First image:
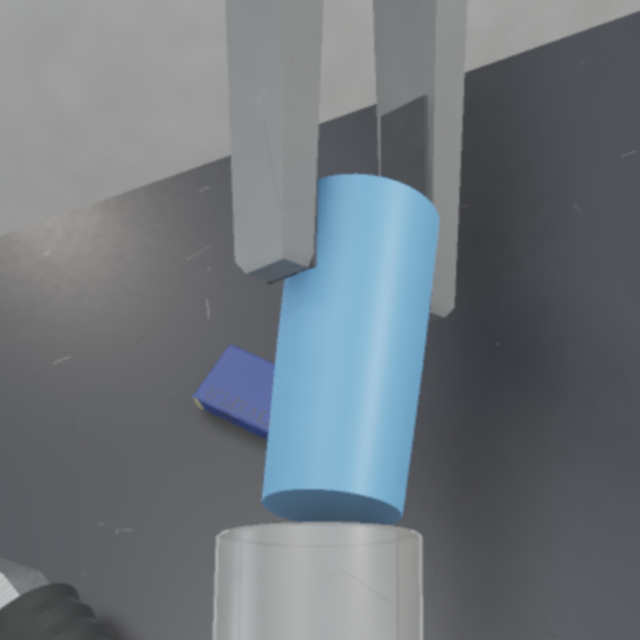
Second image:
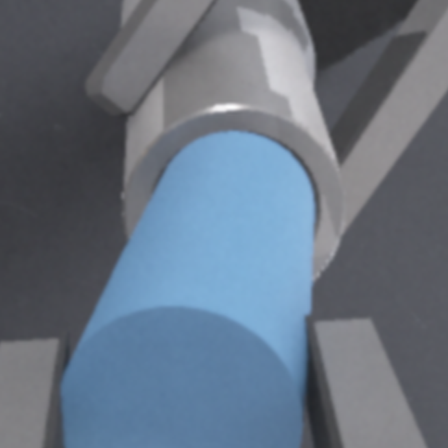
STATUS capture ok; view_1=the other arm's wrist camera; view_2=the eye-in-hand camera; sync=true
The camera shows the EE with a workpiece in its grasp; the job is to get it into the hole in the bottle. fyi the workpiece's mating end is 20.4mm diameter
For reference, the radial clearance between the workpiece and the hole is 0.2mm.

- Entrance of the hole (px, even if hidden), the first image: (320, 535)
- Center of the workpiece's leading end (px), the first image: (332, 510)
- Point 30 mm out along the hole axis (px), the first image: (322, 320)
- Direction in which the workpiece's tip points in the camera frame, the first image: [-0.08, 0.93, -0.35]
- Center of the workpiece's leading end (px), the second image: (235, 205)
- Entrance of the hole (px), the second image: (235, 212)
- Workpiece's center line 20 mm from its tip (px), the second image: (214, 284)
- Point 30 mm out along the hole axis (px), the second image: (250, 332)
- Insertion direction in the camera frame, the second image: [-0.11, -0.24, 0.96]
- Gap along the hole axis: 3 mm
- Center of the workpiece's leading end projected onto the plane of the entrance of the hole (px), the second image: (234, 194)
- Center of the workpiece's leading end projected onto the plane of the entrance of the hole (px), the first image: (332, 534)
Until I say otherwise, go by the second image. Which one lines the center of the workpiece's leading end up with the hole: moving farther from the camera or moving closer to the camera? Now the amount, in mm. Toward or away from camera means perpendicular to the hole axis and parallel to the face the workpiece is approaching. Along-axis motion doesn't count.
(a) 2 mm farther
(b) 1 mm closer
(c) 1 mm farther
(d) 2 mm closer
a
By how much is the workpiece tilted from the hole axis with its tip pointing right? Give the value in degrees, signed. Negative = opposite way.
9
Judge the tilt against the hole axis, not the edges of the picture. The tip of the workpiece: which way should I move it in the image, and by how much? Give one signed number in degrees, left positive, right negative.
9°
